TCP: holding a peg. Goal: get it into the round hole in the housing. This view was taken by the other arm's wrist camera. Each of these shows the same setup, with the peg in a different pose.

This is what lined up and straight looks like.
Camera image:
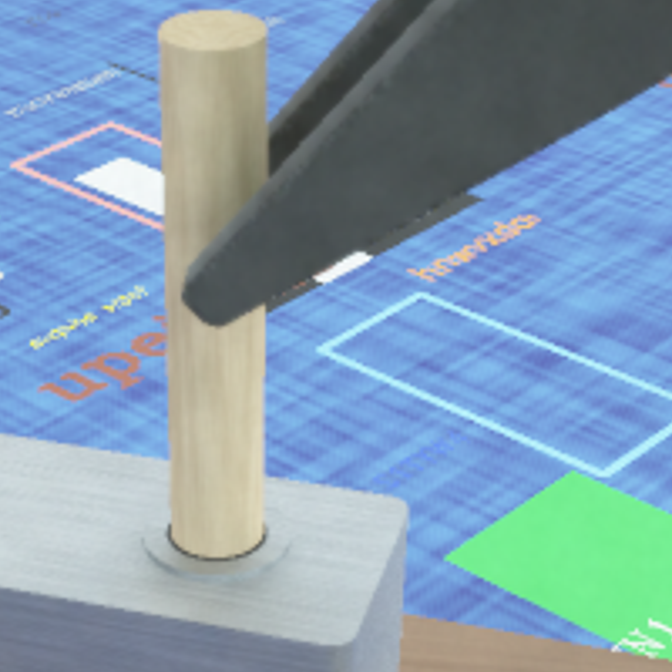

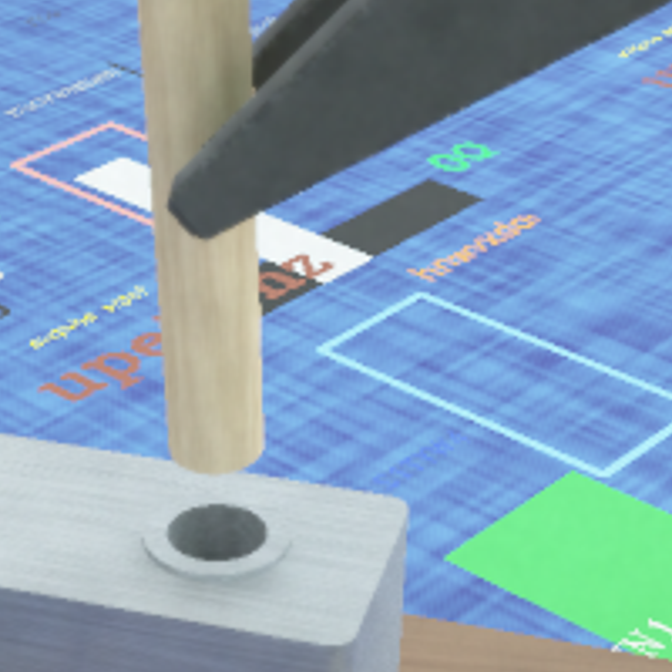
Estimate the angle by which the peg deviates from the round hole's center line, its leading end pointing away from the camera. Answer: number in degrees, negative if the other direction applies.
5
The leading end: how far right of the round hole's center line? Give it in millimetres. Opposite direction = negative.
0.0
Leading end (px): [216, 445]

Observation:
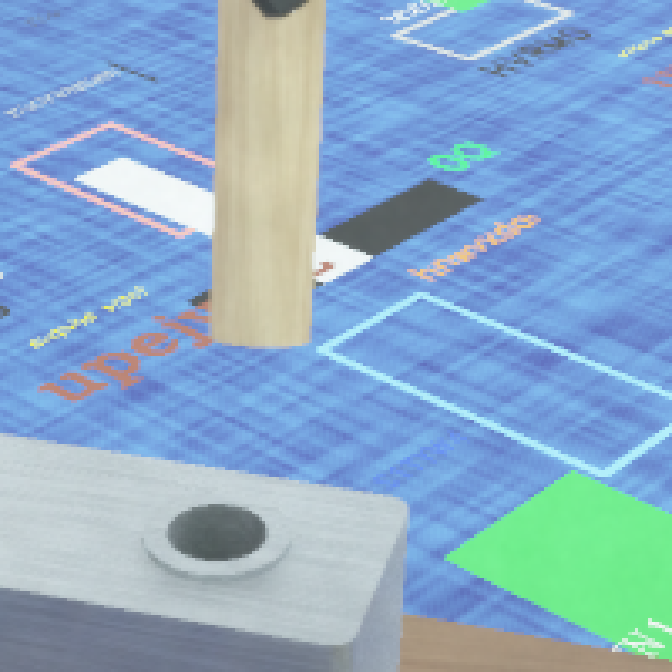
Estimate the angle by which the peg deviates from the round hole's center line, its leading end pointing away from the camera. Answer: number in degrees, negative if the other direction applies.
-19
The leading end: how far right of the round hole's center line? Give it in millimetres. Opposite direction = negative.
4.7
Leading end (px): [260, 338]
